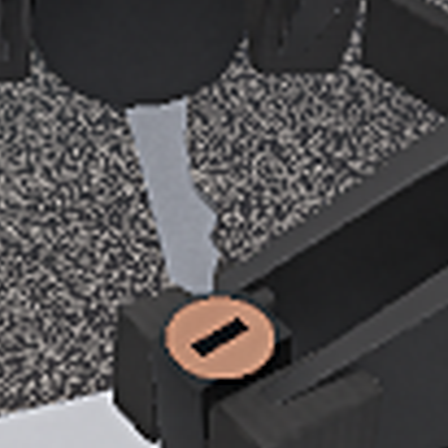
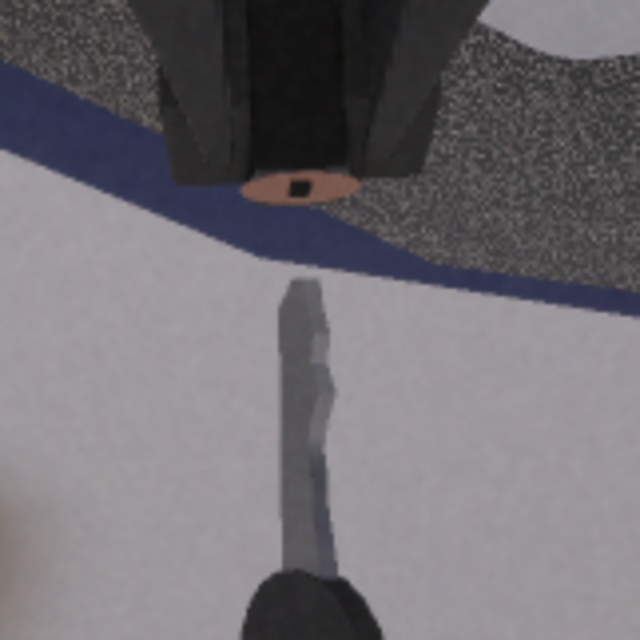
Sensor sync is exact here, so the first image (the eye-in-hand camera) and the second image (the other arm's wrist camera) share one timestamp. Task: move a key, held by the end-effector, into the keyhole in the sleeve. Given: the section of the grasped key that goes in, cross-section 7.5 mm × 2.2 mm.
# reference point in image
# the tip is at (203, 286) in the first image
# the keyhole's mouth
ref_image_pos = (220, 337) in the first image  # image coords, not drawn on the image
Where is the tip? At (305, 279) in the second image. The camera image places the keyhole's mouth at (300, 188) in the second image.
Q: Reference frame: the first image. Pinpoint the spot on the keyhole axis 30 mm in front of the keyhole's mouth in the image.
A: (207, 148)
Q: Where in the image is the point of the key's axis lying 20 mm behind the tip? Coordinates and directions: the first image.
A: (174, 163)
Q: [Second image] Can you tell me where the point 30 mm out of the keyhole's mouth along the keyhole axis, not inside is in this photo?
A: (317, 470)
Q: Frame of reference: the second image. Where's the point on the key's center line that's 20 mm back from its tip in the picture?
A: (309, 469)
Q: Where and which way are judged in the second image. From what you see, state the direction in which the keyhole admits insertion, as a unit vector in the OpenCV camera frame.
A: [-0.02, -0.93, 0.37]
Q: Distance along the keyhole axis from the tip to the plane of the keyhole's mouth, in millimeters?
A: 9.8 mm
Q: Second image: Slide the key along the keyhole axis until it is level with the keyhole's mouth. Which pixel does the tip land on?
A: (300, 192)
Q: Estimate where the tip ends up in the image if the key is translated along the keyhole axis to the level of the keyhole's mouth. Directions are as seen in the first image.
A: (207, 345)
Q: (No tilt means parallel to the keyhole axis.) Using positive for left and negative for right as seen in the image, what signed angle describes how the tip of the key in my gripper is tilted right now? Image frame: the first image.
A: -6.9°
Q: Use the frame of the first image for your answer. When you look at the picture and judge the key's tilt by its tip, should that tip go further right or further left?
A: The tip should go further left.
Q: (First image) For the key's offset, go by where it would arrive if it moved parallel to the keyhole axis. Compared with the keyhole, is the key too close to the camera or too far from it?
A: Too close
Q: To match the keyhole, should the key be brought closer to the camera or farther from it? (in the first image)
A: Farther
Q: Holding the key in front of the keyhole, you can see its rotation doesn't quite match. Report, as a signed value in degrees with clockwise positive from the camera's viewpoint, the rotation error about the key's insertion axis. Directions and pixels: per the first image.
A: +33.7 degrees
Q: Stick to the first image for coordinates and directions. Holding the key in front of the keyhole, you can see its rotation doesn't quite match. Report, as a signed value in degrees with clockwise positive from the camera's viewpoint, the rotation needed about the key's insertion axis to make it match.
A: -33.7 degrees
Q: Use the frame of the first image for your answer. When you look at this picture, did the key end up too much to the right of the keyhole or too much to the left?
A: left
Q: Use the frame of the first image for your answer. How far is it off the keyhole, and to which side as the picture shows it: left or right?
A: 1.6 mm to the left
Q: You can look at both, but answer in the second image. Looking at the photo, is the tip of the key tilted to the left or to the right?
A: To the right.
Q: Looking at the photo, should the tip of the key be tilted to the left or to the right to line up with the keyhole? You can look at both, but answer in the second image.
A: To the left.
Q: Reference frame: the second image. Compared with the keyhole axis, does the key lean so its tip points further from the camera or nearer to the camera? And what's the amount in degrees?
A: 6.7° nearer
